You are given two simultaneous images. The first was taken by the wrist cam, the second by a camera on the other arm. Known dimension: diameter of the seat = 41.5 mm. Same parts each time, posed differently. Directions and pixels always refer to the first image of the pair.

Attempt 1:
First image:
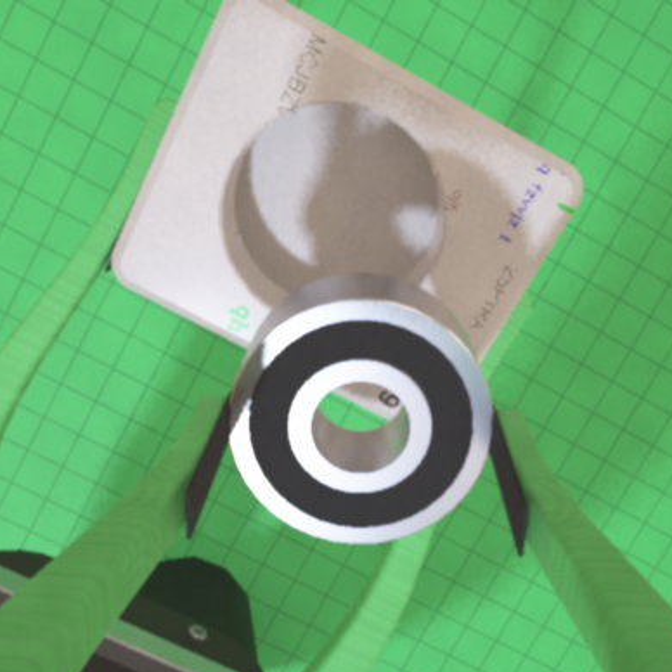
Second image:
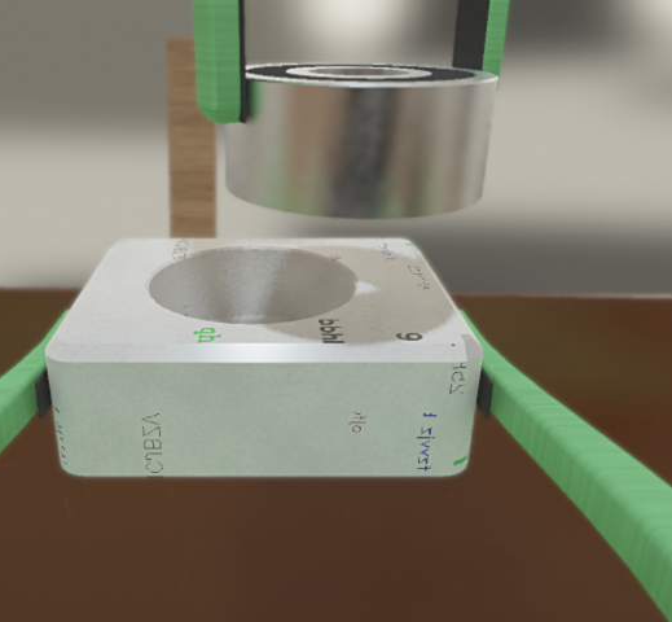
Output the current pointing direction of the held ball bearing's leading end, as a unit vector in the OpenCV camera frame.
[0.02, -0.36, 0.93]

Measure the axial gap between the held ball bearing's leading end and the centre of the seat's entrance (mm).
23.9

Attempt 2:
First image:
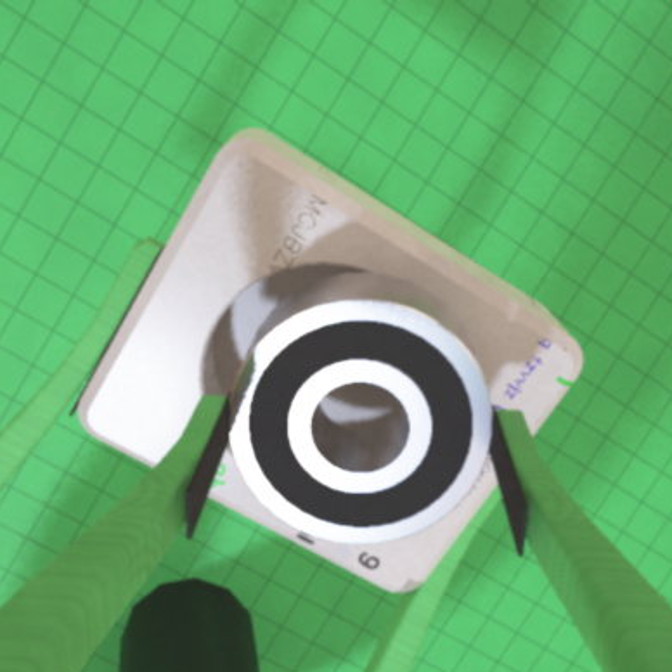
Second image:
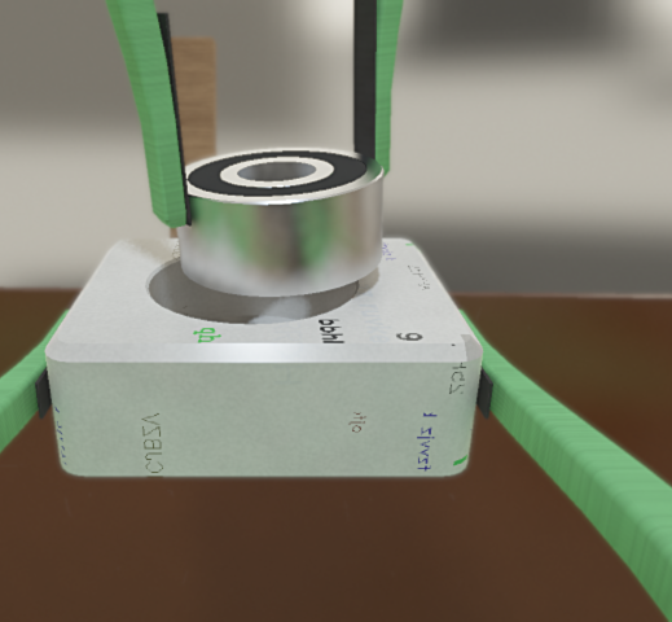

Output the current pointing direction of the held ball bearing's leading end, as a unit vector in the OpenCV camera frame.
[0.04, -0.36, 0.93]

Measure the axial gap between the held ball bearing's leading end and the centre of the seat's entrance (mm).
4.0

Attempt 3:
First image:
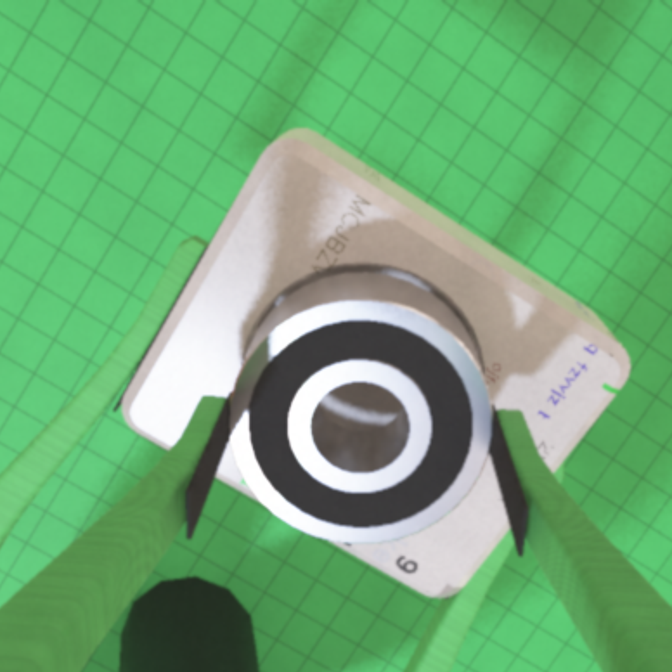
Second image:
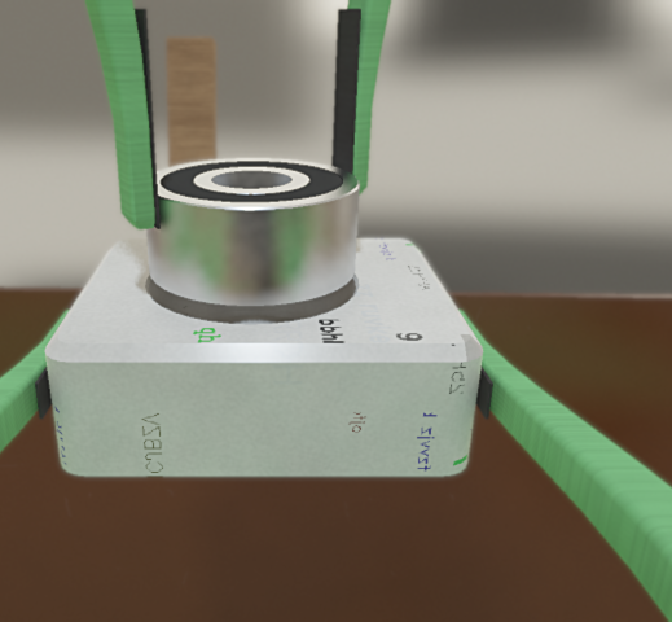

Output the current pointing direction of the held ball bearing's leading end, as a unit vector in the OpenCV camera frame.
[0.04, -0.36, 0.93]

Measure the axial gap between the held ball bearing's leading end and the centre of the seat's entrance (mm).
3.1

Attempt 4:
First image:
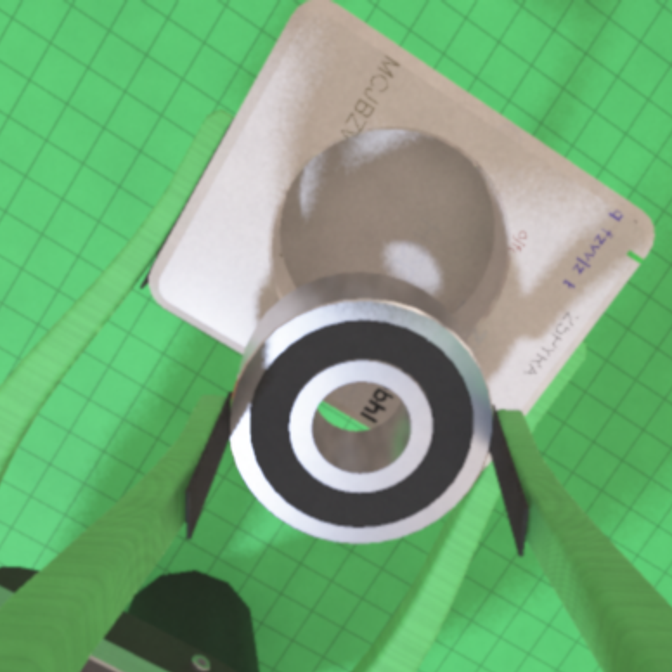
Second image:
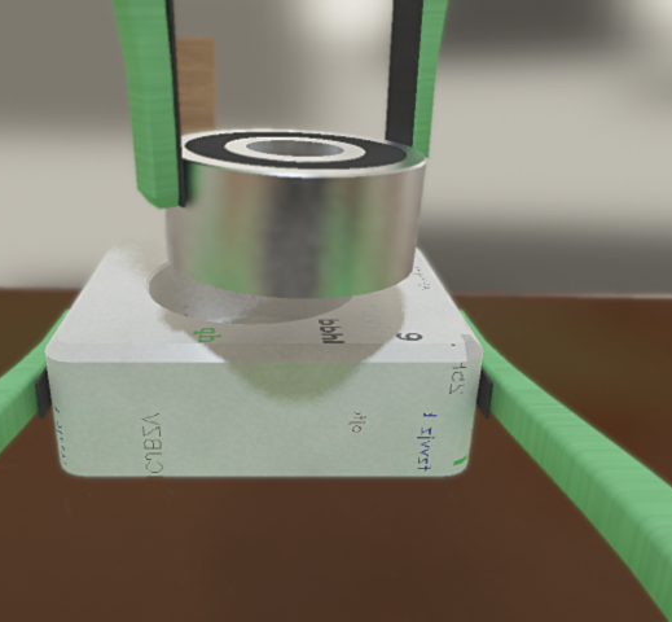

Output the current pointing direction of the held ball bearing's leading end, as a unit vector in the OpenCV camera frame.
[-0.02, -0.36, 0.93]

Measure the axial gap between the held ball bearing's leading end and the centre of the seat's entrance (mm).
12.7

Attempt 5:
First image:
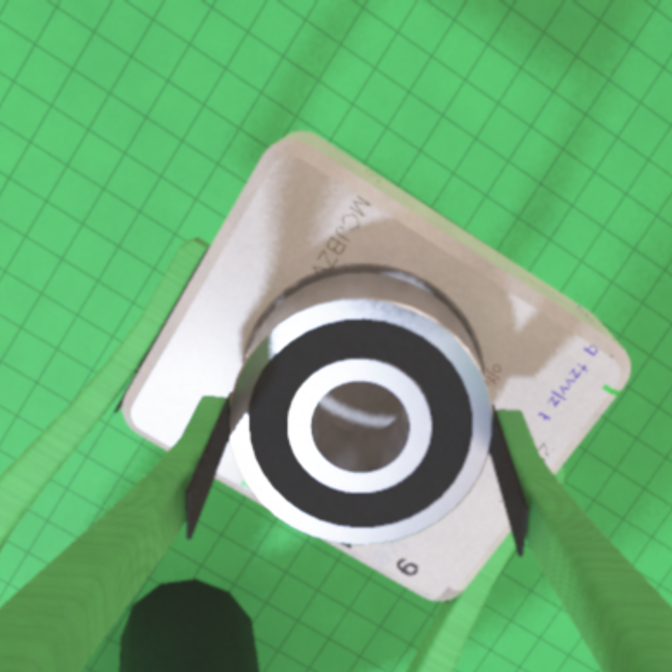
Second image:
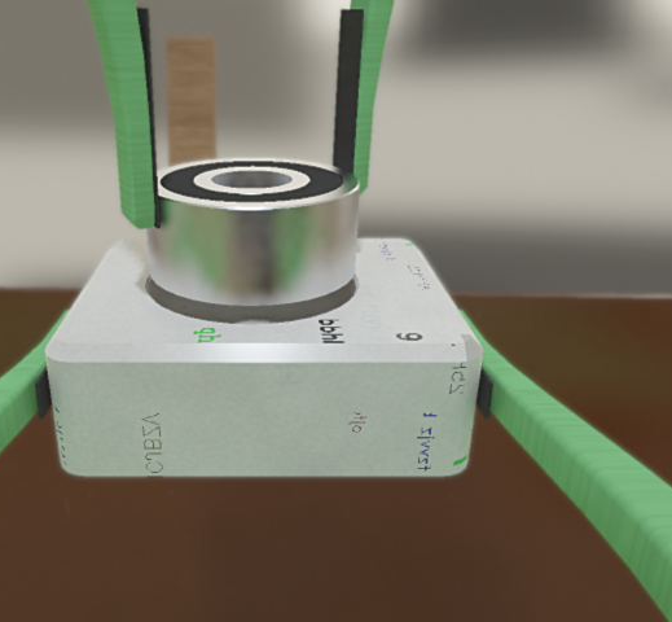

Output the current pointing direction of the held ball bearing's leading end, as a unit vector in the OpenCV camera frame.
[0.04, -0.34, 0.94]

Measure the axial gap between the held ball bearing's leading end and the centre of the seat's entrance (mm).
3.1

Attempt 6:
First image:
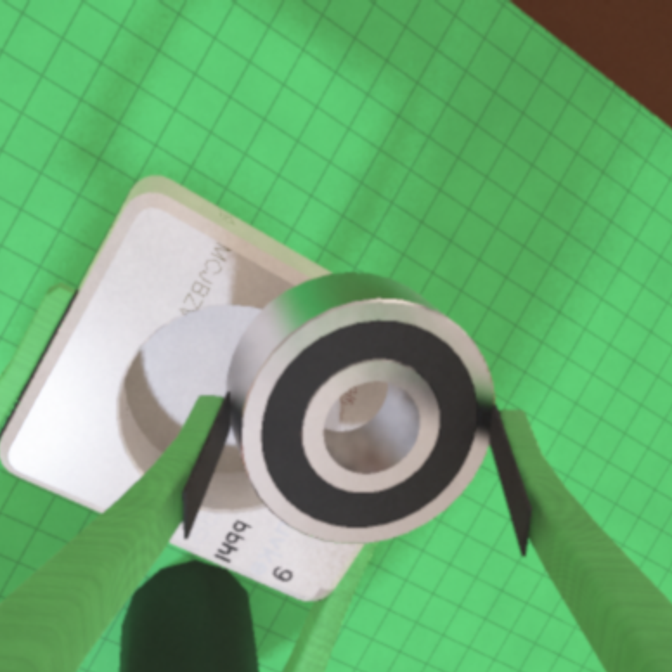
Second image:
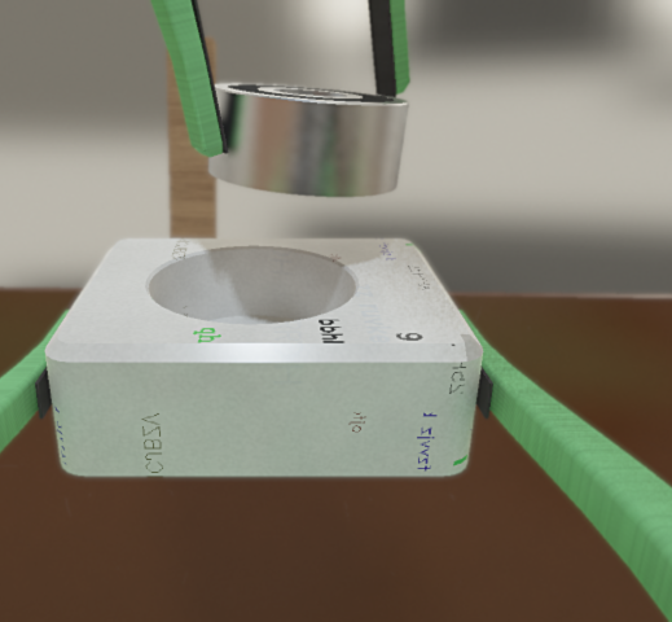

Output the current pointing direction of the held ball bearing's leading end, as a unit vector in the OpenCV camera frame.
[-0.24, -0.36, 0.90]

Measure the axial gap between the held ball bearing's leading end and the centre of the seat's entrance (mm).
16.8
